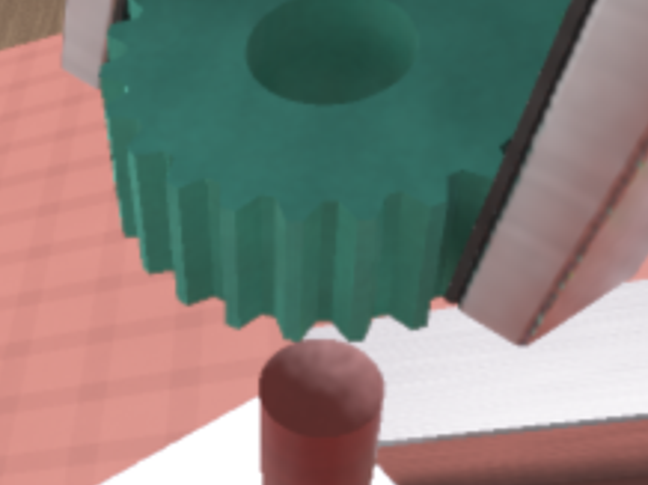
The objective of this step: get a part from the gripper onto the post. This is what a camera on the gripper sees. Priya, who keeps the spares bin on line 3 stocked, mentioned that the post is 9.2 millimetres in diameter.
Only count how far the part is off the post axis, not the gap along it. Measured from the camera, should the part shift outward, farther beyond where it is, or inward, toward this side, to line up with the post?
Inward
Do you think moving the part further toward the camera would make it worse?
No
